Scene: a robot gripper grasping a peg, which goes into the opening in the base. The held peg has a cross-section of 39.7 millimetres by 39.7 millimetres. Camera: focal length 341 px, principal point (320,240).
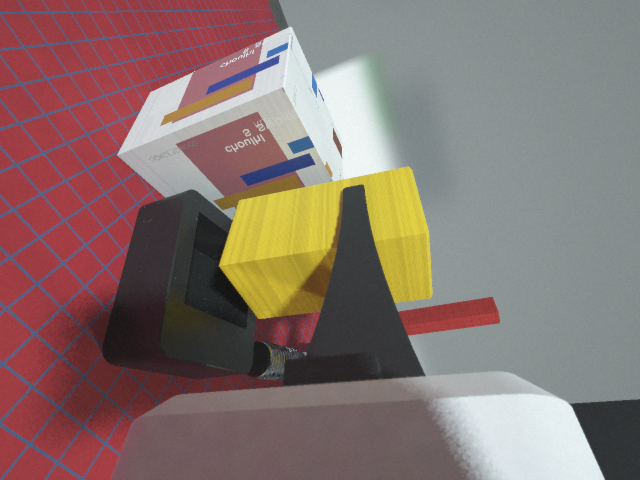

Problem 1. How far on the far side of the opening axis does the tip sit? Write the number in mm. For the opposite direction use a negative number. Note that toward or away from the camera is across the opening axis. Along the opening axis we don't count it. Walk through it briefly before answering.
Tip at (246,260), opening at (223,273)
Gap along the axis ≈ 11.9 mm
Pushed straight in, it lands at (225,265)
Its miss has a component of 3.1 px away from the camera
Scale that way ≈ 1.25 px/mm
Offset = 3.1 / 1.25 = 2.5 mm
Final answer: 2.5

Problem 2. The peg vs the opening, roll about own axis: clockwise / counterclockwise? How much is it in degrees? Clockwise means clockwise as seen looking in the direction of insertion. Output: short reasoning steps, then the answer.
Across its tip, its midline runs from (238,293) to (253,231)
Matched to the opening, that would run from (243,298) to (249,226)
So it's rolled about 15° clockwise
Final answer: clockwise, 15°

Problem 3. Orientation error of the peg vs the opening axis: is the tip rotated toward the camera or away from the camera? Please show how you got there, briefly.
Tip at (246,260)
50 mm back along its center line: (352,243)
If it were straight, that would be at (348,235)
The difference has a component of 3.0 px away from the camera
At about 0.54 px/mm, that's 3.0 / 0.54 = 5.6 mm
Its rear end leans asin(5.6 / 50) = 6° that way, so its tip points toward the camera
Final answer: toward

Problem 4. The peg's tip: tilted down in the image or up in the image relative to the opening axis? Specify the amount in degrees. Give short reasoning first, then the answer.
Tip at (246,260)
50 mm back along its center line: (352,243)
If it were straight, that would be at (348,235)
The difference has a component of 8.2 px down in the image
At about 2.33 px/mm, that's 8.2 / 2.33 = 3.5 mm
Its rear end leans asin(3.5 / 50) = 4° that way, so its tip points up in the image
Final answer: up, 4°

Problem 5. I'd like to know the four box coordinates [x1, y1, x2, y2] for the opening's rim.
[184, 211, 251, 329]

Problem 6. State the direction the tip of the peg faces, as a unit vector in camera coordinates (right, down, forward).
[-0.97, 0.16, 0.21]

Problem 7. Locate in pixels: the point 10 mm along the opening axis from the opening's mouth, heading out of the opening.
(241,268)

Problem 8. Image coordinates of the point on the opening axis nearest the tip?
(245,268)
